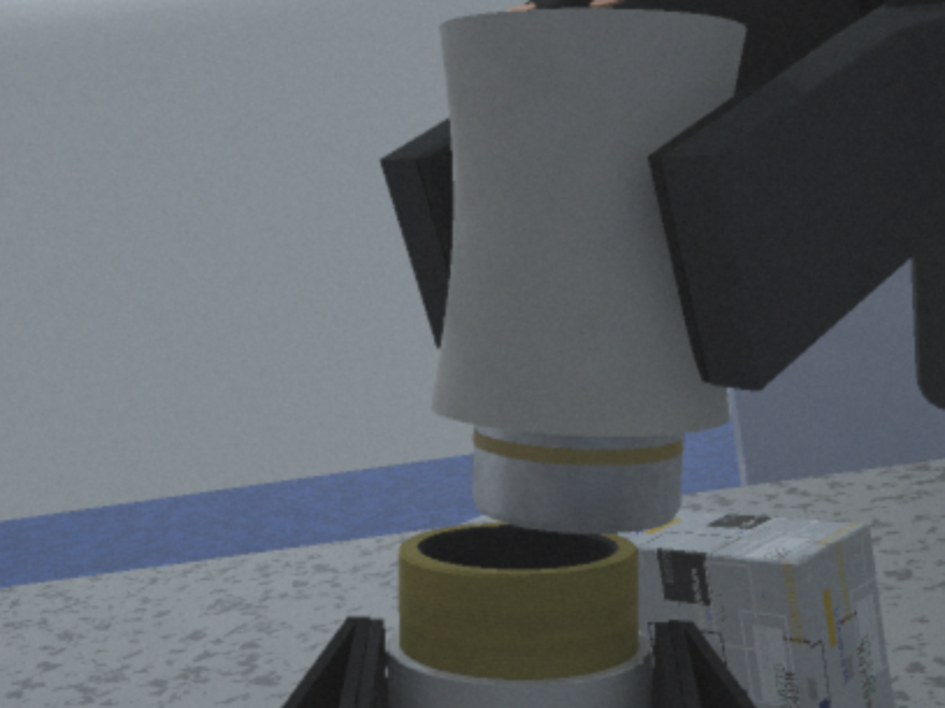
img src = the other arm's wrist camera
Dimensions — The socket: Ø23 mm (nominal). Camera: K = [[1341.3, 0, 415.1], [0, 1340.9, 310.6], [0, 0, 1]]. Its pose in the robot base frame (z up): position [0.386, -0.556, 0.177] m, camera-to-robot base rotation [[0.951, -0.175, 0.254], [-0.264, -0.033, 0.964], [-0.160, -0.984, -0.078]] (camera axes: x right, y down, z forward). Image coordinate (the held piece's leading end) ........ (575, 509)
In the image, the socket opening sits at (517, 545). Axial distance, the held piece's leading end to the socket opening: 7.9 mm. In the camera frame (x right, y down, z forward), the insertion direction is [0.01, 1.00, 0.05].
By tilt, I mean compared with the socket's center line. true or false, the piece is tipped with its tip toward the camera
false

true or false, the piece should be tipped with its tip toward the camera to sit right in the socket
true

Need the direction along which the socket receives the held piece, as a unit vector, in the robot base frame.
[-0.15, 0.01, -0.99]
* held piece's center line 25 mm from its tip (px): (582, 274)

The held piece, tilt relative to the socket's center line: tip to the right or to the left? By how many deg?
2° left

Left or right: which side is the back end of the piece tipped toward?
Right
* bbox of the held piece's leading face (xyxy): [477, 488, 674, 533]
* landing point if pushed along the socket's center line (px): (575, 583)

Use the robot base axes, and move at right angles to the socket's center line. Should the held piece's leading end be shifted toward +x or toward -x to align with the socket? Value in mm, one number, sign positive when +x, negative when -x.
0

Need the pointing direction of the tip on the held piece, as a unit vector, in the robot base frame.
[-0.17, 0.05, -0.98]

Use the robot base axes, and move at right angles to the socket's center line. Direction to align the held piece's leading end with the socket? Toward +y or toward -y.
+y

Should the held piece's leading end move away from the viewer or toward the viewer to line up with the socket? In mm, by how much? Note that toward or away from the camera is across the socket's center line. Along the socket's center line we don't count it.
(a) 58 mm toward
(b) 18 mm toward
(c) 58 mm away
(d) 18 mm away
d
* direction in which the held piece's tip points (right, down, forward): [-0.02, 1.00, 0.08]
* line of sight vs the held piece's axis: 77°
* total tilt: 3°
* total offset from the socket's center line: 19 mm
